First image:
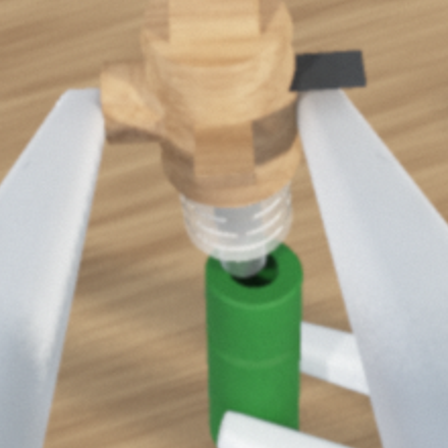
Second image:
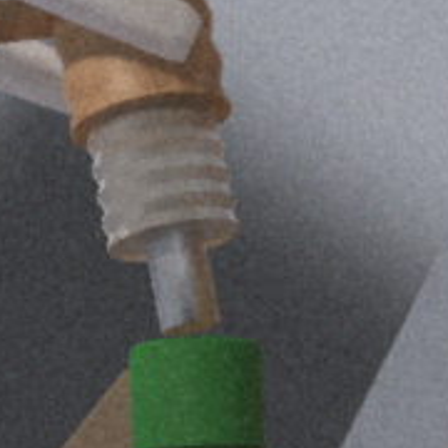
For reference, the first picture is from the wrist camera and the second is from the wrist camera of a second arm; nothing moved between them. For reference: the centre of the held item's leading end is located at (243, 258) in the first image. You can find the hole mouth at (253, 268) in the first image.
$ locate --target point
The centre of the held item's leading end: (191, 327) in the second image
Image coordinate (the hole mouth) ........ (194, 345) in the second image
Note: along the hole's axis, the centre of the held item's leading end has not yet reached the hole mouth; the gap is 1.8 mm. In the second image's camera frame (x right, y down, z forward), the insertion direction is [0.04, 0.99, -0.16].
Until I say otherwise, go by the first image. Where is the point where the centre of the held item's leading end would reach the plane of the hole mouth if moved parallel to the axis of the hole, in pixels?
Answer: (243, 268)

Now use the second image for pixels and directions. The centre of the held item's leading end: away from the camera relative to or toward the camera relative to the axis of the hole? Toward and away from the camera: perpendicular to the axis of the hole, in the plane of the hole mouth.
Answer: away

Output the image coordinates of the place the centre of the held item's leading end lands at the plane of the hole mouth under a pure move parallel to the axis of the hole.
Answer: (192, 347)

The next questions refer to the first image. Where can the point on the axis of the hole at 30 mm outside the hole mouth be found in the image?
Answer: (253, 66)

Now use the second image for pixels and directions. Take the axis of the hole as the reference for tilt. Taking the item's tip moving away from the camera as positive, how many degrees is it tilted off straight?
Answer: -3°

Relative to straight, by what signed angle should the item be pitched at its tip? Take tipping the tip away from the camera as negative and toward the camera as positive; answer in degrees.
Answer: -3°

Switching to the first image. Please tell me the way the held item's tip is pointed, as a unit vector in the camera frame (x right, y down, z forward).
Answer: [0.12, 0.76, 0.63]

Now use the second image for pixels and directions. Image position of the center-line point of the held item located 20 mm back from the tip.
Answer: (149, 116)

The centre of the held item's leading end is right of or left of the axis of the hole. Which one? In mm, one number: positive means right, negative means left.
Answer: 0

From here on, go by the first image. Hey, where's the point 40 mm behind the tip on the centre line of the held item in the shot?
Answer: (213, 11)

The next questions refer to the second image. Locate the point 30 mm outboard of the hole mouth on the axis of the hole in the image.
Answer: (182, 17)

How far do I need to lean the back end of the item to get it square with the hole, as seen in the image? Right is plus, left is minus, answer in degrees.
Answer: 9°

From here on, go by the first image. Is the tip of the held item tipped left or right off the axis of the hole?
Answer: right

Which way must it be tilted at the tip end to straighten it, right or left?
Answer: left
